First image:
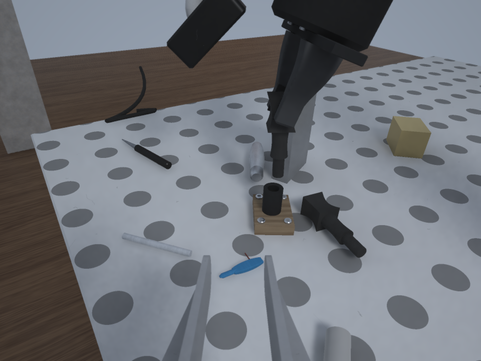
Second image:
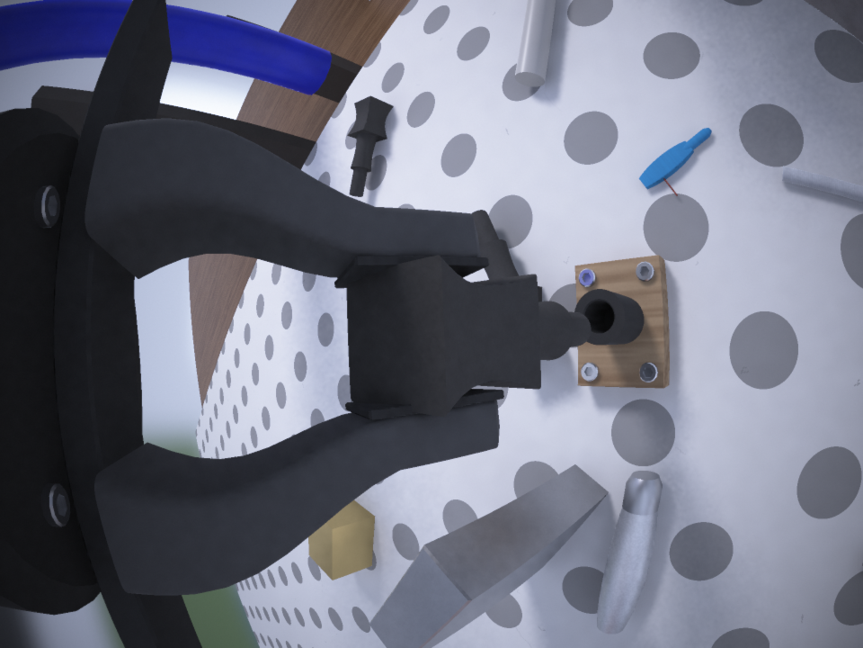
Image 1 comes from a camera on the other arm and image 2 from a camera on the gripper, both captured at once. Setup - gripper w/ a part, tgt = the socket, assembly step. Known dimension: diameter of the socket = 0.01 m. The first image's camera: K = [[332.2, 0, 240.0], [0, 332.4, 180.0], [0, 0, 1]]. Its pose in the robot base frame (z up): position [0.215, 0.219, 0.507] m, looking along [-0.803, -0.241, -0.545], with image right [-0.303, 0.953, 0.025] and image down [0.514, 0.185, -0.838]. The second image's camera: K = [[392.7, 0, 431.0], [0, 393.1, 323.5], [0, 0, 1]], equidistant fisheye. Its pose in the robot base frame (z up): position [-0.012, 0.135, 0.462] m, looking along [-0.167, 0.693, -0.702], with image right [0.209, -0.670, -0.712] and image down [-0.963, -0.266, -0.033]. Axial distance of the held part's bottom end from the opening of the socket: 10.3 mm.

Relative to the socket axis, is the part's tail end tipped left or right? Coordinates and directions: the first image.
left
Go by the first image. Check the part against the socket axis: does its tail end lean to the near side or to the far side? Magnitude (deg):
far side, 2°
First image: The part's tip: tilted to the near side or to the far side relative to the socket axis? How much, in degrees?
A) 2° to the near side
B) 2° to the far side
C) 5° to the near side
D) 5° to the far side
A
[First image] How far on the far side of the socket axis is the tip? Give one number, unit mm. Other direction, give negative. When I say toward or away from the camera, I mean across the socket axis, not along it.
4
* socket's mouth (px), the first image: (273, 187)
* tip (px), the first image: (277, 175)
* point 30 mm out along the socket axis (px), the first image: (276, 157)
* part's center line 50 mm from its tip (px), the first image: (280, 118)
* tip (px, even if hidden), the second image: (575, 329)
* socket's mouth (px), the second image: (598, 316)
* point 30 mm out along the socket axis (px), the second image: (553, 310)
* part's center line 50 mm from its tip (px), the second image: (468, 334)
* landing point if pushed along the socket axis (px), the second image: (589, 329)
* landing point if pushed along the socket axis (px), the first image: (276, 185)
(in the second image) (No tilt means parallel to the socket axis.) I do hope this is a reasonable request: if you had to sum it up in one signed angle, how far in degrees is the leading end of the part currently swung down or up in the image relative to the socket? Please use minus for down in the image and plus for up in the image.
+2°
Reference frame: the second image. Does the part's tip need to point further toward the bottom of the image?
Yes
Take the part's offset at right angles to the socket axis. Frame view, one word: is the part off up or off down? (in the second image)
down
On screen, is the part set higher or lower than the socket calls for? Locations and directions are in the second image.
lower
